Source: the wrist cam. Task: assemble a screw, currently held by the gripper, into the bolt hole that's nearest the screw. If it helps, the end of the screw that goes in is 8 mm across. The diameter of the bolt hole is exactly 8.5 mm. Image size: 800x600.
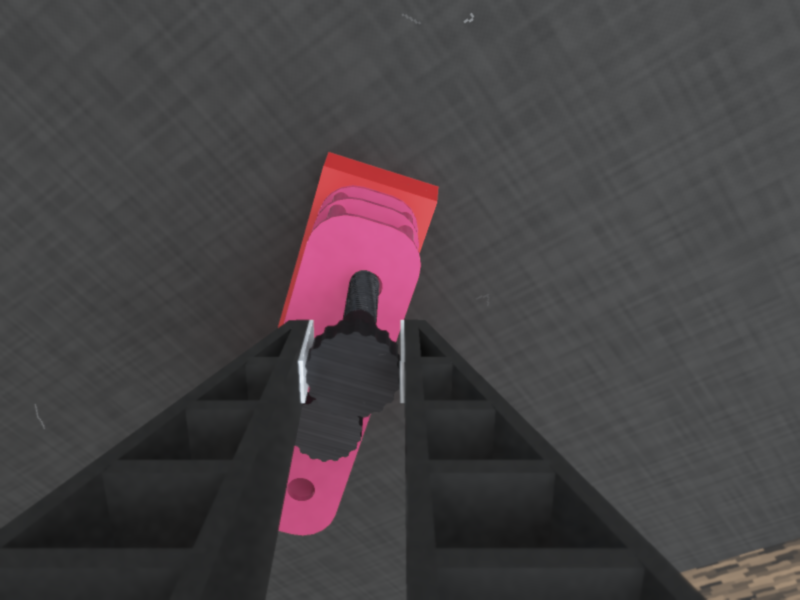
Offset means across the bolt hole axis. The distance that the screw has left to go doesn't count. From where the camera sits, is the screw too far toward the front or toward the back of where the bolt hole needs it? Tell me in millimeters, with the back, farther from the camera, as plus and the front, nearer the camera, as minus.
-3.4 mm
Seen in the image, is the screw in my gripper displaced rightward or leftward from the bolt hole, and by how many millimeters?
Leftward, 0.8 mm
